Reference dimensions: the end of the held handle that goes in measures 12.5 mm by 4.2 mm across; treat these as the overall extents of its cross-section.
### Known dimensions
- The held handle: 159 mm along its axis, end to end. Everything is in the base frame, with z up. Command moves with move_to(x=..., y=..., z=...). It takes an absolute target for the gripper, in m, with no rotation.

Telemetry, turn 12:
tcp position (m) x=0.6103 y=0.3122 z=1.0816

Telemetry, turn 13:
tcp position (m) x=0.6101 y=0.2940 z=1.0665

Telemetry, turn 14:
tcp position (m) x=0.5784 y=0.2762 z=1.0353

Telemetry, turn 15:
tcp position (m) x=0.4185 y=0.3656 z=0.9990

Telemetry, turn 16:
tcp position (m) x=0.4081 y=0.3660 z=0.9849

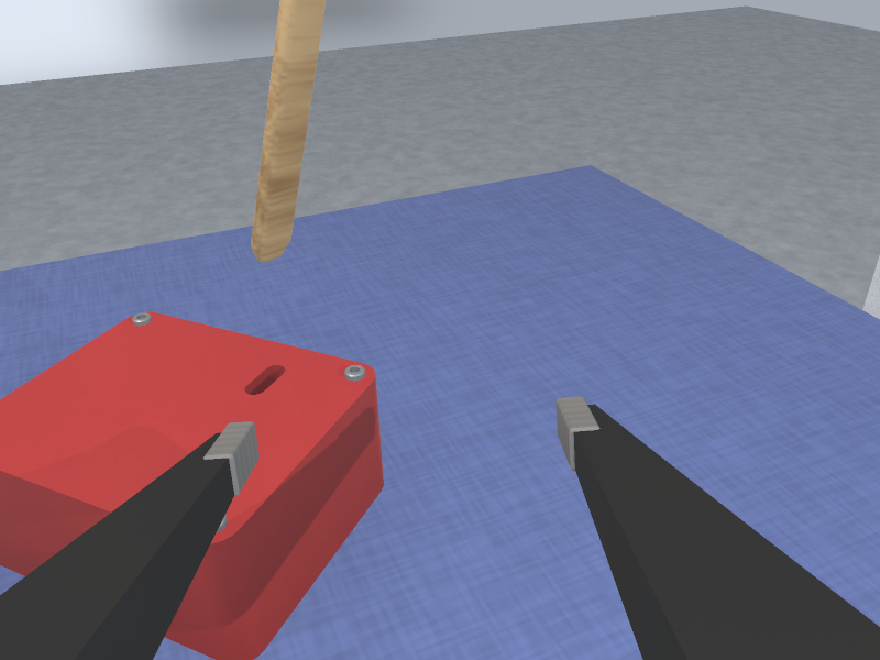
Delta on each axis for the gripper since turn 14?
x=-0.1703 y=0.0898 z=-0.0504
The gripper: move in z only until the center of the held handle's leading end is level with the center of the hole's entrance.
move_to(x=0.4081, y=0.3660, z=0.9546)
